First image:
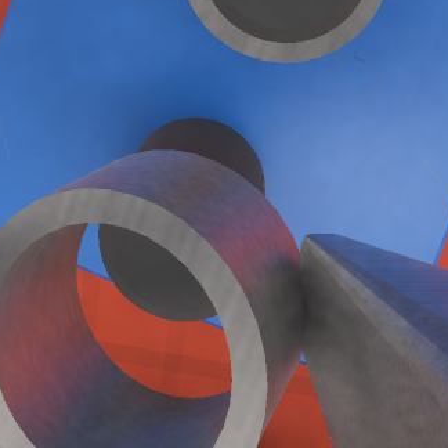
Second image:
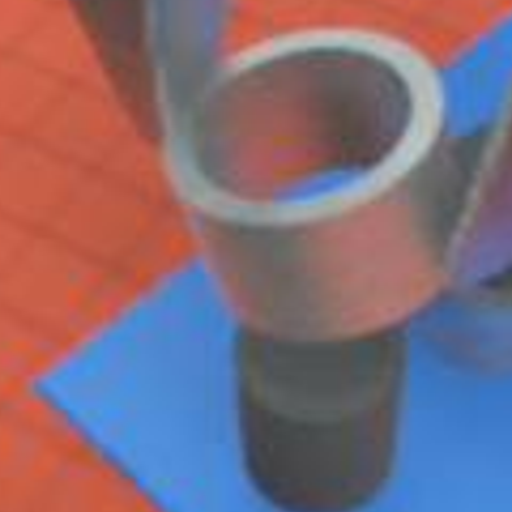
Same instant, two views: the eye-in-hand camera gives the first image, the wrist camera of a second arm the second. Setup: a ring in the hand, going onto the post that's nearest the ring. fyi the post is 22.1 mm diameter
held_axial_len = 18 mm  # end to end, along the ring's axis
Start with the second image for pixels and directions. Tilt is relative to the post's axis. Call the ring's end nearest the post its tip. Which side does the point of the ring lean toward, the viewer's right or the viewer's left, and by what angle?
The viewer's right, 13°
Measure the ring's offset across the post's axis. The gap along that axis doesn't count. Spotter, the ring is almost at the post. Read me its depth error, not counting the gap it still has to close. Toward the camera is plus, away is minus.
-0.7 mm
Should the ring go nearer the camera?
Yes
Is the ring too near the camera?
No
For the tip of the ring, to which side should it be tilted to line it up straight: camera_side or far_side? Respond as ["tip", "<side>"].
["tip", "far_side"]
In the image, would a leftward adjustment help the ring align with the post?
Yes
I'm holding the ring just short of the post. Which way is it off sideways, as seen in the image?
Right.
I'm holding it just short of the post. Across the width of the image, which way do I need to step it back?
To the left.
